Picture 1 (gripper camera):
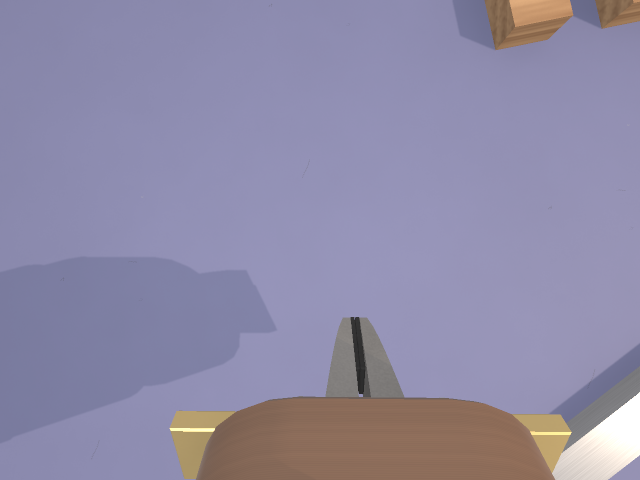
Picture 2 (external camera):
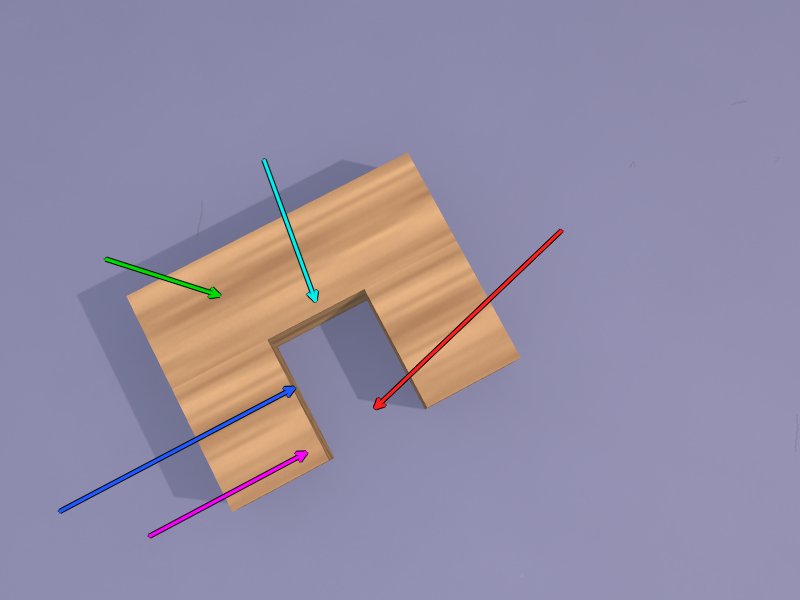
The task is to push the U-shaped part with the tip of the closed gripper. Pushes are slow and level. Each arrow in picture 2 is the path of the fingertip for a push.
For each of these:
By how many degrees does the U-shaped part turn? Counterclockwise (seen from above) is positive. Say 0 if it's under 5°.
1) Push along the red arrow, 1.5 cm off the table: -38
